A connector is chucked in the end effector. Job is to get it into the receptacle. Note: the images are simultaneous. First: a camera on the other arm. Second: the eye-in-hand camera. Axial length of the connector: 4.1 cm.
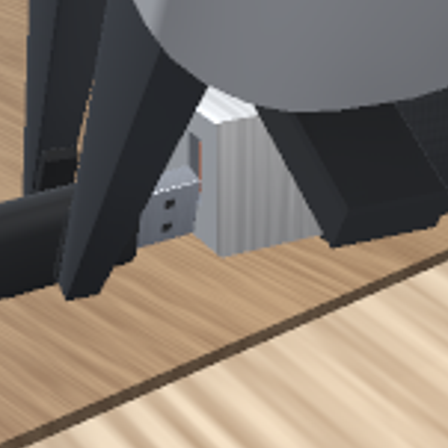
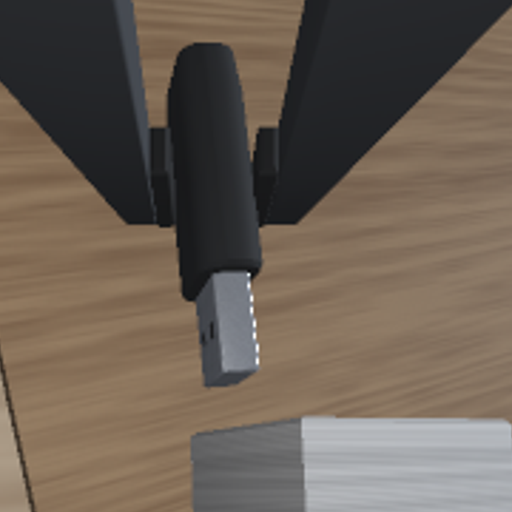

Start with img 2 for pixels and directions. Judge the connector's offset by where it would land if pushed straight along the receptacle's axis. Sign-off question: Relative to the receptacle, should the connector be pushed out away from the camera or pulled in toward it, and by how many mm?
Out away from the camera, 4.7 mm
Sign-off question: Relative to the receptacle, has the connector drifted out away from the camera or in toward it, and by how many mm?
In toward the camera, 4.7 mm
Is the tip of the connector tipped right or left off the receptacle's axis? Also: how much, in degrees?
Right, 4°
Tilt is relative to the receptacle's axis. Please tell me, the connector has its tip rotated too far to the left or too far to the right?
Too far to the right.
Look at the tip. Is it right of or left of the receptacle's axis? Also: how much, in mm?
Left, 9.0 mm
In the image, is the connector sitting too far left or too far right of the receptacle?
Left
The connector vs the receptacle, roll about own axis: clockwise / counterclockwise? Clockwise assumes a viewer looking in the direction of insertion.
Clockwise
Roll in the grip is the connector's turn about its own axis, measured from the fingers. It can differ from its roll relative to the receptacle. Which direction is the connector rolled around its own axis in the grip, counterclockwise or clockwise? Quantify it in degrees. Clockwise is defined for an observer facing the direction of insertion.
Counterclockwise, 10°
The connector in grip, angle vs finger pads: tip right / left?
Right
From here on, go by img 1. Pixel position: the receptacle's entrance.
(194, 167)
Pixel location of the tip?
(191, 199)
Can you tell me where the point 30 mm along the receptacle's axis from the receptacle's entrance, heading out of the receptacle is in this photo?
(33, 199)
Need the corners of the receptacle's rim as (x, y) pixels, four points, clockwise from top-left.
(187, 129), (201, 139), (201, 205), (188, 195)
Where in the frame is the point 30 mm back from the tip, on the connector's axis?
(27, 244)
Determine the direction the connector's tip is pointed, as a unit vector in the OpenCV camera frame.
[0.82, -0.25, 0.51]
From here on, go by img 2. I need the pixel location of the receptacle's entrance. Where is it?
(305, 425)
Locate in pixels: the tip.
(230, 379)
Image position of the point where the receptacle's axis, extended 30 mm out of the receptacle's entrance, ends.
(292, 200)
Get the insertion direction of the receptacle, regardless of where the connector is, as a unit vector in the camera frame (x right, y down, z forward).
[0.03, 0.98, -0.18]
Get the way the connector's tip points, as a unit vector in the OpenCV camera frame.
[0.10, 0.98, -0.19]
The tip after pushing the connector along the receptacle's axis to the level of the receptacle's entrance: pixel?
(232, 425)
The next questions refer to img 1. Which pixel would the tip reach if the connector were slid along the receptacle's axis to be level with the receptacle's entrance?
(220, 193)
